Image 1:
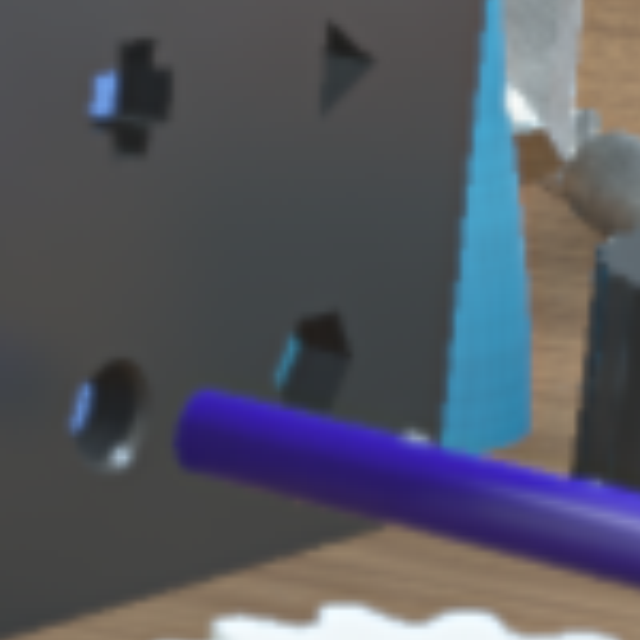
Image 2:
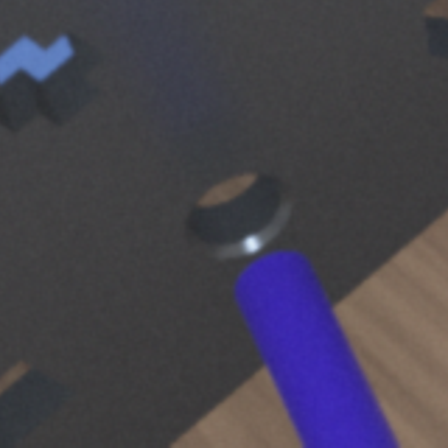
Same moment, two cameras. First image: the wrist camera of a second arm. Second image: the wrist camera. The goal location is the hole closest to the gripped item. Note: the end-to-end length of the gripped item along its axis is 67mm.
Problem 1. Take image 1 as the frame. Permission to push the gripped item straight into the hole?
Yes. It's lined up and straight, so push it straight in.
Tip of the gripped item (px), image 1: (201, 432)
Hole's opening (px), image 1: (112, 416)
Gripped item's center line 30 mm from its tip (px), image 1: (541, 518)
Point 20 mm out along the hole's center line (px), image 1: (323, 469)
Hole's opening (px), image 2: (239, 216)
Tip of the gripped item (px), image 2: (273, 281)
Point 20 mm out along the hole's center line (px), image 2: (322, 393)
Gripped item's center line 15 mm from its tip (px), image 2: (339, 420)
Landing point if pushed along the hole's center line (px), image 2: (240, 211)
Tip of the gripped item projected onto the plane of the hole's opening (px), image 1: (116, 410)
